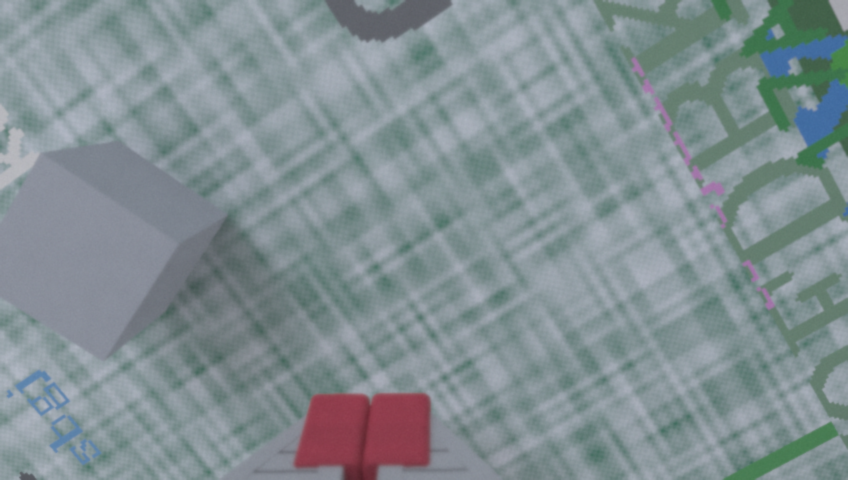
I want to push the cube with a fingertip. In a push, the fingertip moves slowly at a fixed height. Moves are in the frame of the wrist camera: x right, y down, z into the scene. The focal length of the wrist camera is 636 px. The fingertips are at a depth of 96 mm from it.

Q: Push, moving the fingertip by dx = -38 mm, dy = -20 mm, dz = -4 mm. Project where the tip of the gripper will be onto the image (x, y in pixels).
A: (107, 303)

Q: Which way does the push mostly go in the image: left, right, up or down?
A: left

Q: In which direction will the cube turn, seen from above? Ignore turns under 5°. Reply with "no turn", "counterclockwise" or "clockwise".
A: clockwise
